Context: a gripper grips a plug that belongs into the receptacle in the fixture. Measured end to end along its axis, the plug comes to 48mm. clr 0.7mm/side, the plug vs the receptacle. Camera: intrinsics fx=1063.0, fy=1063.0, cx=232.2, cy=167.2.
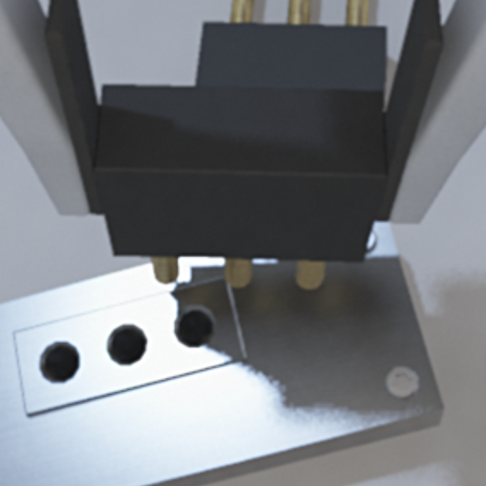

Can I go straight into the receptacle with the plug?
No. Tilt the plug's rear end 9° to the left and 8° toward the bottom of the picture, pivoting on its tip. Twist it 14° anticlockwise, as seen from its rear end. Shift the plug 20 mm to the left and 10 mm toward the bottom of the picture. Then slide it straight in.
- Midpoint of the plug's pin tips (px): x=237, y=274
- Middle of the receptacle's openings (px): x=126, y=344
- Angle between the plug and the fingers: 0°
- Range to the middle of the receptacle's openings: 18.5 cm
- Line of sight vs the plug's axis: 23°
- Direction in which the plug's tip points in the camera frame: [-0.01, 0.48, 0.88]
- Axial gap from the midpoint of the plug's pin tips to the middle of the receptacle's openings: 4 mm
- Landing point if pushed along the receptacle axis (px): x=241, y=280
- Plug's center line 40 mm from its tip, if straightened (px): x=195, y=199
